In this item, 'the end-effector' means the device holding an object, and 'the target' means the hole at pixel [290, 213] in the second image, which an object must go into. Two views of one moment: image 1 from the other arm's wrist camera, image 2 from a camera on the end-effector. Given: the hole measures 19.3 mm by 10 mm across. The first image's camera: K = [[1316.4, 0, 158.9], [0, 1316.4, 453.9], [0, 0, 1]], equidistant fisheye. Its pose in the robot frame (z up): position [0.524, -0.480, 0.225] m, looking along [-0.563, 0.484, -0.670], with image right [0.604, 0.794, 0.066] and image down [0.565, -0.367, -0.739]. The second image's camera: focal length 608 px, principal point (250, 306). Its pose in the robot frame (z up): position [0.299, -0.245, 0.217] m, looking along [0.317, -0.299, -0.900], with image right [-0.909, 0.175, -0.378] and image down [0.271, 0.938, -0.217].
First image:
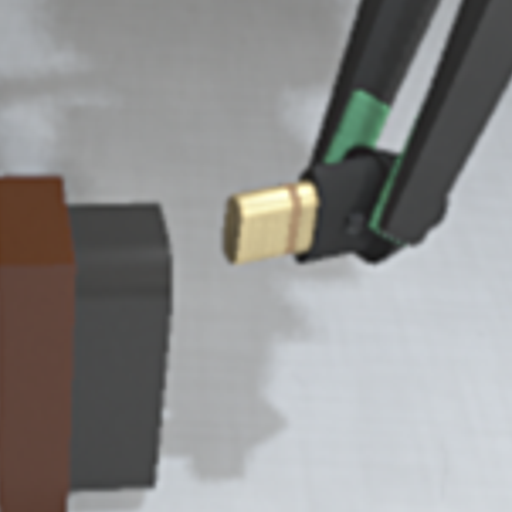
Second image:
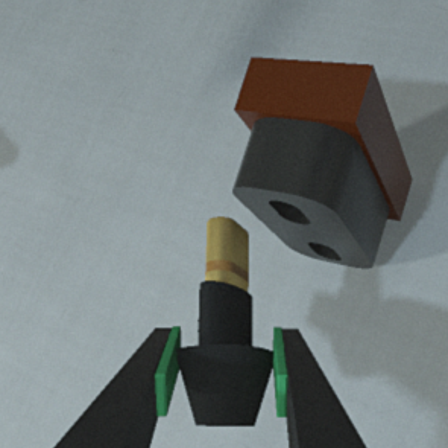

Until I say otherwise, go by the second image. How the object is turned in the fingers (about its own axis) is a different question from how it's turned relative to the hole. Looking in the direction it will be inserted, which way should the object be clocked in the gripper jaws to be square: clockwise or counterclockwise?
Clockwise
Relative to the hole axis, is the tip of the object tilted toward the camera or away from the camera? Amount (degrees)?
Away, 8°
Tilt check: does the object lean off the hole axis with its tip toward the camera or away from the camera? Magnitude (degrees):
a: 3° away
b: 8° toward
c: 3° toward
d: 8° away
d
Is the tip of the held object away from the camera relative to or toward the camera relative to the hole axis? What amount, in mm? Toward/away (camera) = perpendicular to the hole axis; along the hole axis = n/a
Toward, 14.4 mm
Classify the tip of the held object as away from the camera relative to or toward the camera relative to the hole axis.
Toward
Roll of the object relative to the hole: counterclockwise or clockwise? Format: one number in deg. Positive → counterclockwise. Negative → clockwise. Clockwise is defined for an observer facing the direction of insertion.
0
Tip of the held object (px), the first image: (231, 230)
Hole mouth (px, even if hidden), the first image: (160, 287)
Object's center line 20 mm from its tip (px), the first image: (311, 215)
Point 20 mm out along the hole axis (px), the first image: (247, 286)
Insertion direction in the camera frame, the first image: [-0.99, 0.04, -0.14]
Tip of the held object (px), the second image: (228, 227)
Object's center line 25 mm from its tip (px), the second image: (226, 317)
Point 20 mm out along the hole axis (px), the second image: (270, 276)
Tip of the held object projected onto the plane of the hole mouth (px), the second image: (242, 182)
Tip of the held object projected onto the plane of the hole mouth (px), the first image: (171, 231)
